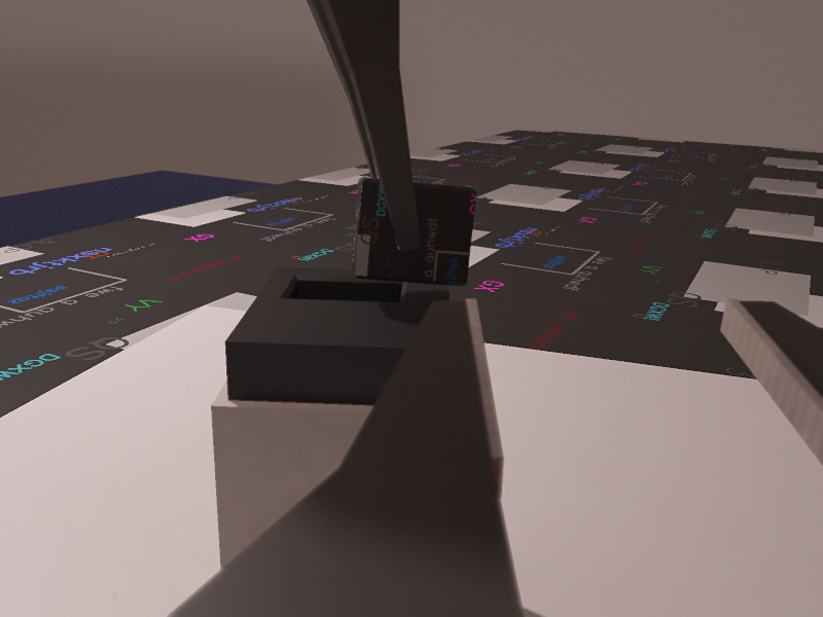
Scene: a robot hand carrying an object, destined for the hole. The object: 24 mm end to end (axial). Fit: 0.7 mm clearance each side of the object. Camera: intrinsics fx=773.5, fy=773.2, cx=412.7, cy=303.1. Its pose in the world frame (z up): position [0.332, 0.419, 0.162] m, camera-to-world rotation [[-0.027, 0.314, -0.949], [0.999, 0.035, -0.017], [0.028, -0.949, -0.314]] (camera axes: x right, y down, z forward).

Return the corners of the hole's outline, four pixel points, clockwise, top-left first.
(298, 276), (402, 279), (399, 301), (285, 297)

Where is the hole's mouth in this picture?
(346, 288)

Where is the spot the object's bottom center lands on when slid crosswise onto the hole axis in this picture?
(346, 269)

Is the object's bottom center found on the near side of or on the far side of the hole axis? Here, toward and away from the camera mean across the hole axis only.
near side

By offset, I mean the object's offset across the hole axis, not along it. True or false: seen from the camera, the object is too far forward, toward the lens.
True

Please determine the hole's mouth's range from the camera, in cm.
20.2 cm

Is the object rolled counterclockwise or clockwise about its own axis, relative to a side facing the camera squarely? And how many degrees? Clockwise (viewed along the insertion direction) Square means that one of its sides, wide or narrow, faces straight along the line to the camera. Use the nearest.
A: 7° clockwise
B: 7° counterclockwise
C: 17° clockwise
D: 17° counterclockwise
B

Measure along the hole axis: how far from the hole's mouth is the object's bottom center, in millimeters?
5.0 mm

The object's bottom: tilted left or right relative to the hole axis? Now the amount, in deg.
4° left

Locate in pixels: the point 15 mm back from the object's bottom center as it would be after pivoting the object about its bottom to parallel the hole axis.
(408, 219)

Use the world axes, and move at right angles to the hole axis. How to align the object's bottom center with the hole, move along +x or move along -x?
-x

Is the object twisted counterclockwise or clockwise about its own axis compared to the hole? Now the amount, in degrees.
8° counterclockwise

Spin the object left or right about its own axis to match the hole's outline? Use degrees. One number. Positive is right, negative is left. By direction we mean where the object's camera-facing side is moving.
-8

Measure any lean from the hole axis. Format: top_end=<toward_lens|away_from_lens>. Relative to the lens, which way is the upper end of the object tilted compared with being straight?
top_end=away_from_lens

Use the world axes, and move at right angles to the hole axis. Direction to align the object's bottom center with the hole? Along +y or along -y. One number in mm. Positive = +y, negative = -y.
-15.8

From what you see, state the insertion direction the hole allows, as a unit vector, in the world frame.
[0.00, 0.00, -1.00]

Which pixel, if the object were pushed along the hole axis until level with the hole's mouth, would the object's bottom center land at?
(406, 296)

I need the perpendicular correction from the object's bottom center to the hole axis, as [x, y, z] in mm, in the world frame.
[-5.7, -15.8, 0.0]

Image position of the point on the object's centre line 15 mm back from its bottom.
(412, 218)
